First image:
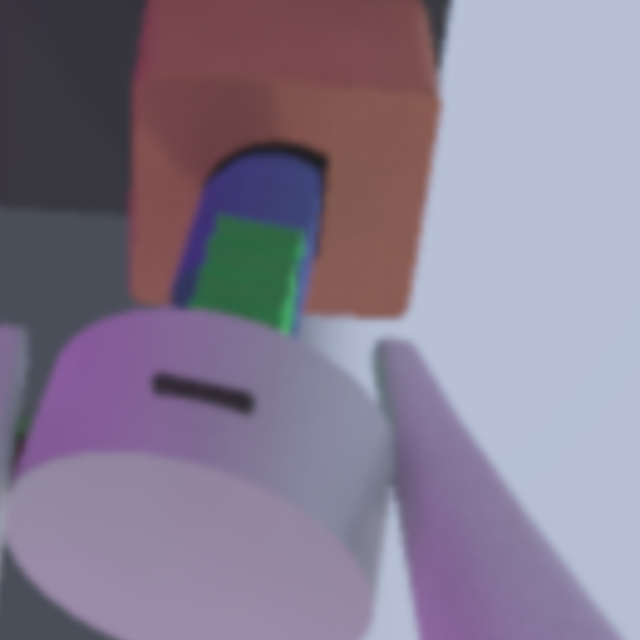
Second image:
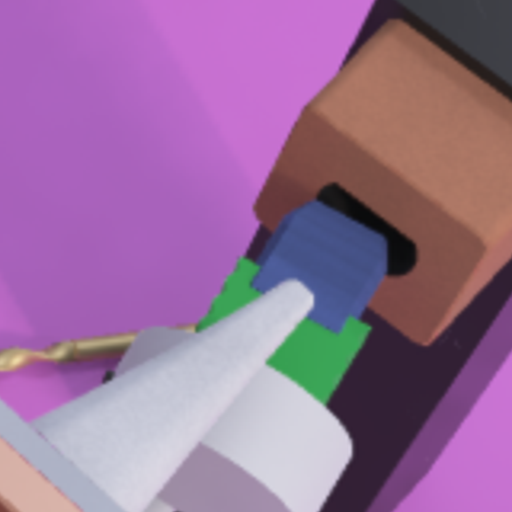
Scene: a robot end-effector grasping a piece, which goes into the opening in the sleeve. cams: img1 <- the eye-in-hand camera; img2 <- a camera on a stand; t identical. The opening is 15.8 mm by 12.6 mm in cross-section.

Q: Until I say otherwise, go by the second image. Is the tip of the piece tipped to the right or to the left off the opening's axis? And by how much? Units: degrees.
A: Left, 11 deg

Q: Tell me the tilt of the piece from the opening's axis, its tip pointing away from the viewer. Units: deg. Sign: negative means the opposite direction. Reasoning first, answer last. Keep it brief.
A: If it were straight, the piece would be seen about 58° from end-on
It's seen about 68° from end-on
Its tail end leans 68 - 58 = 10° away from the viewer, so its tip points toward the viewer
Answer: -10
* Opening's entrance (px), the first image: (277,204)
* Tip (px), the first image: (279,197)
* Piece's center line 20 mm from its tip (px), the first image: (236,361)
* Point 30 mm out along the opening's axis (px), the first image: (279,431)
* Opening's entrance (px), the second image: (365,229)
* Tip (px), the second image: (345,227)
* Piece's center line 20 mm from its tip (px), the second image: (269,352)
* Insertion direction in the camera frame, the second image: [0.69, -0.65, 0.32]
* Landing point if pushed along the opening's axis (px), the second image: (352,219)
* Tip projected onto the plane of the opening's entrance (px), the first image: (279,187)

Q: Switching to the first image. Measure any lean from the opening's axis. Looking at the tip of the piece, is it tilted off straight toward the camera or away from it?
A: Toward

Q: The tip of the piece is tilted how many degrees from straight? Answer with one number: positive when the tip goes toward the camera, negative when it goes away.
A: +10°
